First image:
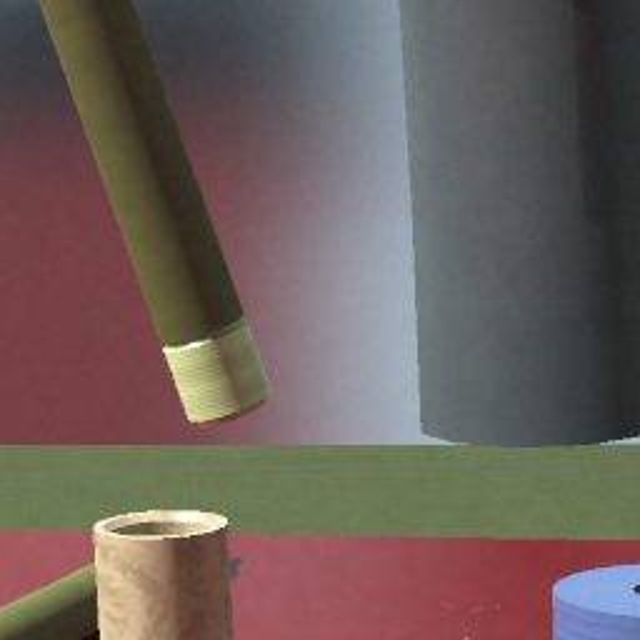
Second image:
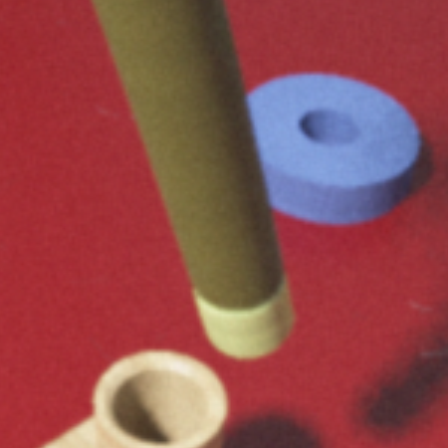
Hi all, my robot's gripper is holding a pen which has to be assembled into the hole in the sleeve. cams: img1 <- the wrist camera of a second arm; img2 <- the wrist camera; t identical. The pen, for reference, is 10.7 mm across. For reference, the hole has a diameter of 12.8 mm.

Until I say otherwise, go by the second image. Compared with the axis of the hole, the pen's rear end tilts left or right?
left
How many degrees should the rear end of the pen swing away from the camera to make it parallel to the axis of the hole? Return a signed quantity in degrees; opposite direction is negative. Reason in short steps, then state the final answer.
If it were straight, the pen would be seen about 43° from end-on
It's seen about 32° from end-on
Its rear end leans 43 - 32 = 11° closer to the camera, so its lower end points farther from the camera
=> 11
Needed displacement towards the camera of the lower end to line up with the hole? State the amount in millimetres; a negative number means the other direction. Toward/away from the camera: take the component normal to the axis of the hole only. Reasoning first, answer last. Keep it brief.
The second image: lower end at (250, 323), hole at (160, 401)
The first image: lower end at (232, 412), hole at (160, 524)
Let g be the gap along the axis, d the offset away from the second image's camera, and s the offset to the right in the second image
s ≈ 10.5 mm
In the second image it looks 10.1 mm out along the axis: 0.63 g + 0.78 d - 0.04 s = 10.1
In the first image it looks 13.3 mm out along the axis: 0.98 g + 0.16 d - 0.12 s = 13.3
Solving: g = 14.6 mm, d = 1.7 mm
=> 1.7
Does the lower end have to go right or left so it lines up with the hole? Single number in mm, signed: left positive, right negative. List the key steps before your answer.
Lower end at (250, 323), hole at (160, 401)
Gap along the axis ≈ 14.6 mm
Pushed straight in, it lands at (241, 398)
Its miss has a component of 81.0 px right
Scale that way ≈ 7.68 px/mm
Offset = 81.0 / 7.68 = 10.5 mm
=> 10.5
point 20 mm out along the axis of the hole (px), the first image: (152, 368)
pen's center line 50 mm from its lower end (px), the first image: (95, 26)
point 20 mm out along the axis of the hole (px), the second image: (163, 295)
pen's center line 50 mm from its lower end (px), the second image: (170, 36)
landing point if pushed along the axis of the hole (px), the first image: (237, 528)
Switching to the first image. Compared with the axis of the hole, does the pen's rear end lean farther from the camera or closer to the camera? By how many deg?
closer, 3°
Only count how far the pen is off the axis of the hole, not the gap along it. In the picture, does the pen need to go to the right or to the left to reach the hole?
It needs to go to the left.
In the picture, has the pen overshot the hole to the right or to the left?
It has overshot to the right.
